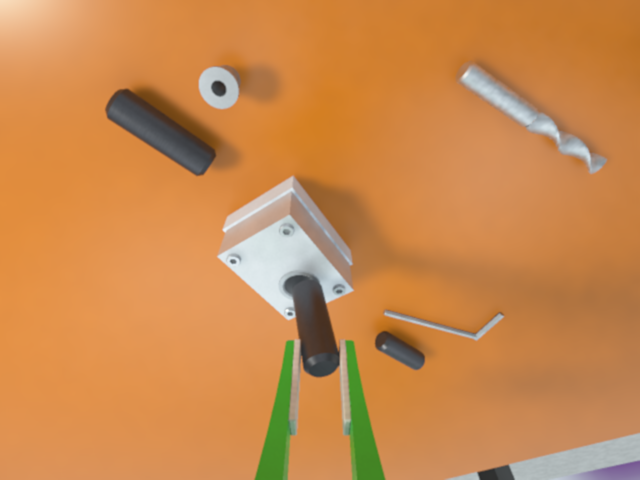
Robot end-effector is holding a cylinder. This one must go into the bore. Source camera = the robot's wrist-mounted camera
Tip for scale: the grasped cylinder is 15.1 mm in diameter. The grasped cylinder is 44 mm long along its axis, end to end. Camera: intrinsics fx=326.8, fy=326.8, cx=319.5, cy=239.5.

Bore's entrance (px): (299, 287)
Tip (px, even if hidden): (306, 288)
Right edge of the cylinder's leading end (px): (317, 287)
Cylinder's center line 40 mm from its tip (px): (321, 360)
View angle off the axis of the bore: 46 degrees
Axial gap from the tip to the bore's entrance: 2.8 mm
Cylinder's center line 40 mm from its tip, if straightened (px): (306, 361)
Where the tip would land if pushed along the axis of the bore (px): (306, 284)
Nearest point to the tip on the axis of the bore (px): (299, 291)
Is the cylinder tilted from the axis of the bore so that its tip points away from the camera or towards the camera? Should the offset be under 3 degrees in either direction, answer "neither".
neither
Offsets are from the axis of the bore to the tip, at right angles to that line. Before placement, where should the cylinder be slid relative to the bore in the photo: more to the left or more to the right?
It should be slid more to the left.
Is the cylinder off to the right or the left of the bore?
It's off to the right.
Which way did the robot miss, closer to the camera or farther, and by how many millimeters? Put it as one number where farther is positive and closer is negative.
-2.1 mm
